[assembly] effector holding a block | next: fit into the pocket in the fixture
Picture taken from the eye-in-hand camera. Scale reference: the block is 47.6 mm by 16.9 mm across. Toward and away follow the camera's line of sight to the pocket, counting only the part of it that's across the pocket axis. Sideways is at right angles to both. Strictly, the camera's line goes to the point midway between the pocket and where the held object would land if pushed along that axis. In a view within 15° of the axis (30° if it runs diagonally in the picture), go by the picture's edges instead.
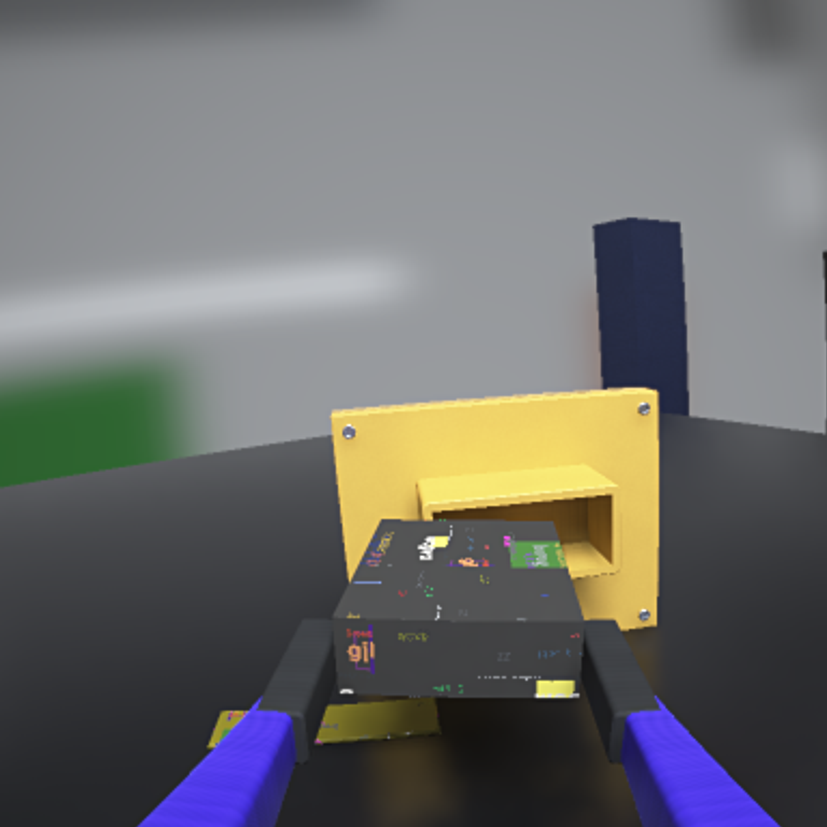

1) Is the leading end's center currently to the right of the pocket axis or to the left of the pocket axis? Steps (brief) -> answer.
Leading end at [466, 549], pocket at [526, 540]
Gap along the axis ≈ 5.5 mm
Pushed straight in, it lands at [464, 543]
Its miss has a component of 55.6 px to the left
Scale that way ≈ 3.47 px/mm
Offset = 55.6 / 3.47 = 16.0 mm
Answer: Left

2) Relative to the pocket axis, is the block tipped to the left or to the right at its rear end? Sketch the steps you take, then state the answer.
Leading end at [466, 549]
50 mm back along its center line: [460, 627]
If it were straight, that would be at [496, 621]
The difference has a component of 34.2 px to the left
At about 4.73 px/mm, that's 34.2 / 4.73 = 7.2 mm
Its rear end leans asin(7.2 / 50) = 8° that way, so its leading end points to the right
Answer: Left

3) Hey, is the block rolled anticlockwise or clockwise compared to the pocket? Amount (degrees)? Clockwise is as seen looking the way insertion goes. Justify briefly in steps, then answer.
Across its leading end, its midline runs from [381, 547] to [551, 549]
Matched to the pocket, that would run from [382, 553] to [551, 544]
So it's rolled about 4° clockwise
Answer: 4° clockwise
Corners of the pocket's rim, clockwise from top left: [431, 511], [612, 494], [613, 565], [437, 586]
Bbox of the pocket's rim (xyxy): [431, 494, 613, 586]
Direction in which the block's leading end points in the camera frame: [0.04, -0.22, 0.97]
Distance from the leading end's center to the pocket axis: 18.1 mm
